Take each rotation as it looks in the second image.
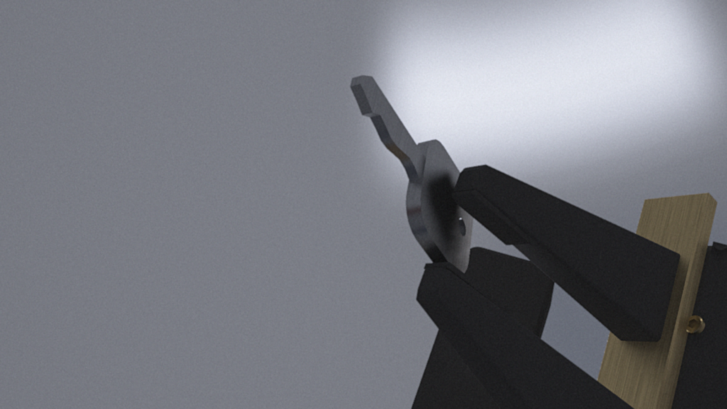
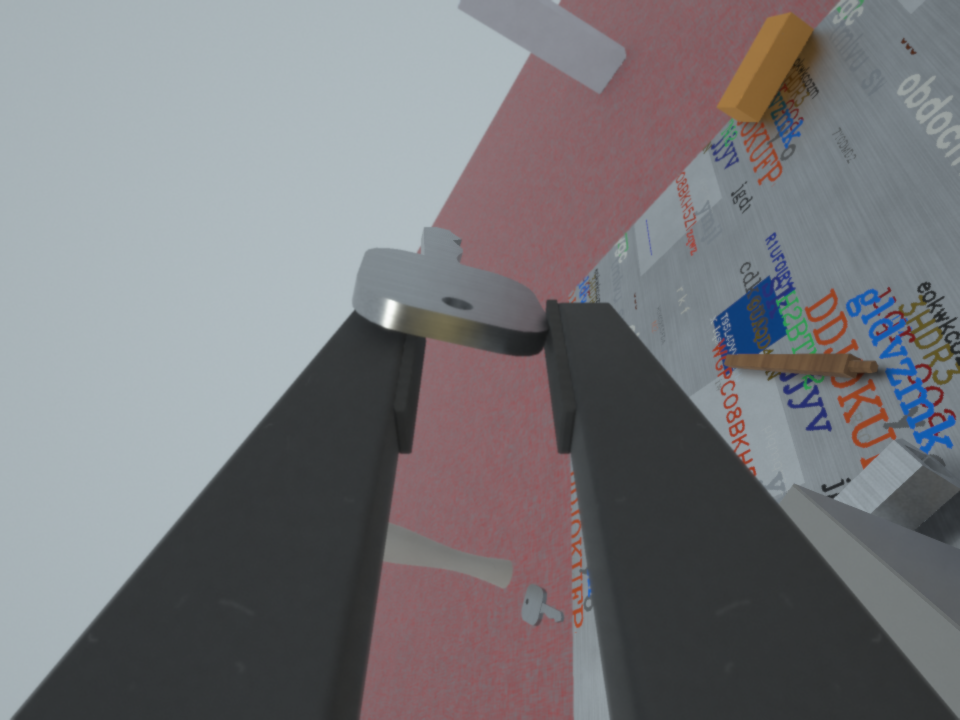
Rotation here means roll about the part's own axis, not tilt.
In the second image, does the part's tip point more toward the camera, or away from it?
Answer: away
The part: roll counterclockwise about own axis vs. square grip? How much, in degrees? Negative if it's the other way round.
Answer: -16
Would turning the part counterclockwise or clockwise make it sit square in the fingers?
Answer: counterclockwise
